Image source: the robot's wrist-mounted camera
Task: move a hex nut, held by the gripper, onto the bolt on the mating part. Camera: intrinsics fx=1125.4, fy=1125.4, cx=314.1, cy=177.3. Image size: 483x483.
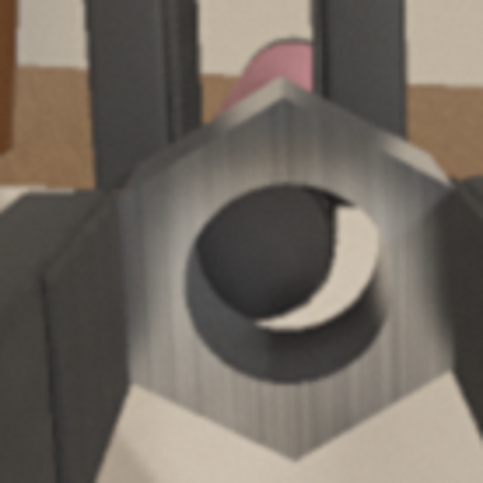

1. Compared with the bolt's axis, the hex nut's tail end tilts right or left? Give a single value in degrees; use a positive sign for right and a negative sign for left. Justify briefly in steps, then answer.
Leading end at (287, 240)
20 mm back along its center line: (288, 284)
If it were straight, that would be at (278, 289)
The difference has a component of 8.7 px right
At about 8.55 px/mm, that's 8.7 / 8.55 = 1.0 mm
Its tail end leans asin(1.0 / 20) = 3° that way, so its leading end points left
Answer: 3
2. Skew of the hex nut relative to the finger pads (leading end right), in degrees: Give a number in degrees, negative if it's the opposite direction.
0
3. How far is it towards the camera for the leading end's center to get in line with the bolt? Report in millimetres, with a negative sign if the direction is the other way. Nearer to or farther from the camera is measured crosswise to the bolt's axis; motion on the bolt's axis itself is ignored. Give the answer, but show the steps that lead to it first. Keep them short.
Leading end at (287, 240), bolt at (250, 245)
Gap along the axis ≈ 2.1 mm
Pushed straight on, it lands at (288, 236)
Its miss has a component of 17.2 px towards the camera
Scale that way ≈ 7.03 px/mm
Offset = 17.2 / 7.03 = 2.4 mm
Answer: -2.4
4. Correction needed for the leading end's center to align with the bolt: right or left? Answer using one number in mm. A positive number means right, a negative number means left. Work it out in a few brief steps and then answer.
Leading end at (287, 240), bolt at (250, 245)
Gap along the axis ≈ 2.1 mm
Pushed straight on, it lands at (288, 236)
Its miss has a component of 34.9 px right
Scale that way ≈ 7.34 px/mm
Offset = 34.9 / 7.34 = 4.8 mm
Answer: -4.8
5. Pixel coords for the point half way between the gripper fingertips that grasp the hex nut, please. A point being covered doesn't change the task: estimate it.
(288, 277)
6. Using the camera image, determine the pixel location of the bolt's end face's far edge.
(233, 318)
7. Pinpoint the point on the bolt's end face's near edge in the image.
(267, 169)
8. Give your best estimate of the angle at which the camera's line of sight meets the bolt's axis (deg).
17
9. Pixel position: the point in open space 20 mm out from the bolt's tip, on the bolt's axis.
(236, 293)
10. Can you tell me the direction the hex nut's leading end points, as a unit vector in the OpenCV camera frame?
[-0.03, -0.20, 0.98]
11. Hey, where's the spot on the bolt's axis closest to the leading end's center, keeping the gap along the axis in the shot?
(248, 249)
